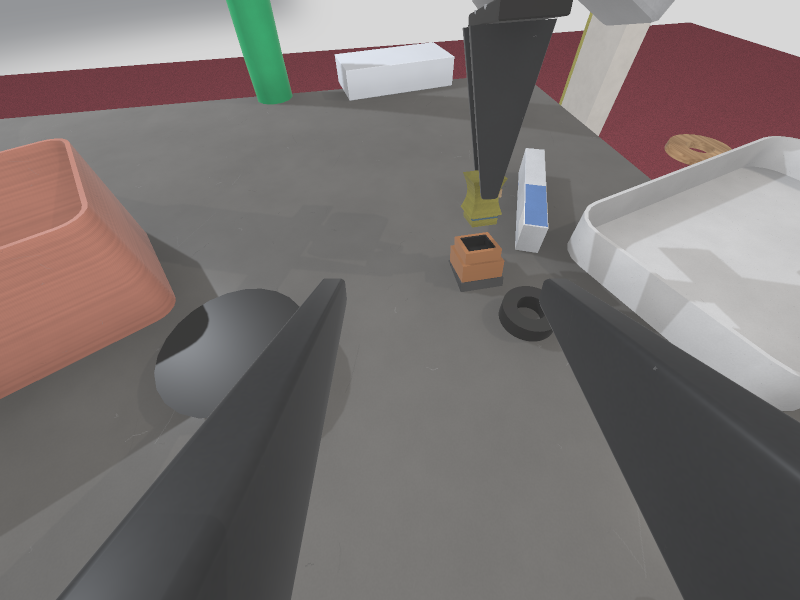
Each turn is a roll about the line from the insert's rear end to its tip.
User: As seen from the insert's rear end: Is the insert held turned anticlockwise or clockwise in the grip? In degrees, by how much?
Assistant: 14° anticlockwise

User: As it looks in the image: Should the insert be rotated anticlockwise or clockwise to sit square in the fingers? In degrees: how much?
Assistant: 14° clockwise
